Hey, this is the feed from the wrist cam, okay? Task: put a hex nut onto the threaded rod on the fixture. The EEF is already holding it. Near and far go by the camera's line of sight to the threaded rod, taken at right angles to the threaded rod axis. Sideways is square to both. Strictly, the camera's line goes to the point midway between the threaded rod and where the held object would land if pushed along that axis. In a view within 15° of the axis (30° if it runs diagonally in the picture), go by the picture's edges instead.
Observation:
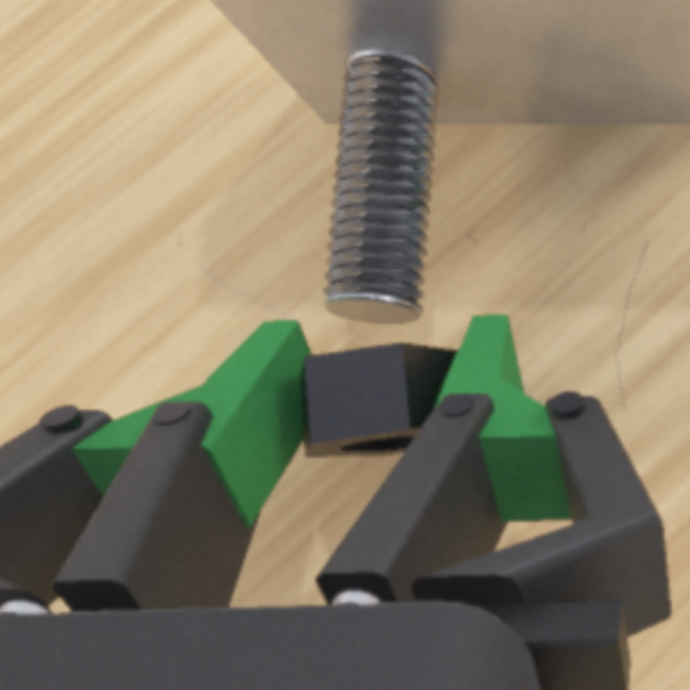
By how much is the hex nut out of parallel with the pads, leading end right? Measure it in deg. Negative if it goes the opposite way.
-7
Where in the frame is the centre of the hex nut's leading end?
x=387, y=364
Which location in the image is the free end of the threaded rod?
x=372, y=312
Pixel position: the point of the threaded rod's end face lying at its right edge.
x=418, y=317
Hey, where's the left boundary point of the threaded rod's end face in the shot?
x=325, y=307
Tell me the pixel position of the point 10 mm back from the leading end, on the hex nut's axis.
x=392, y=422
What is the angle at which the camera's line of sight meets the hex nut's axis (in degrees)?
77°
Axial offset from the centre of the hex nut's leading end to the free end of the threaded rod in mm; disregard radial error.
8.6 mm
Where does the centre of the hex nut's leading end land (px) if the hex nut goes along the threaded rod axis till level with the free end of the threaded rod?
x=391, y=314
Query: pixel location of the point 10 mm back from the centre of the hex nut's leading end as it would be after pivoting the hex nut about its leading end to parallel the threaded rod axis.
x=382, y=422
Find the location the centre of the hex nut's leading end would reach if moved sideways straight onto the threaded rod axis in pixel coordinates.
x=368, y=362
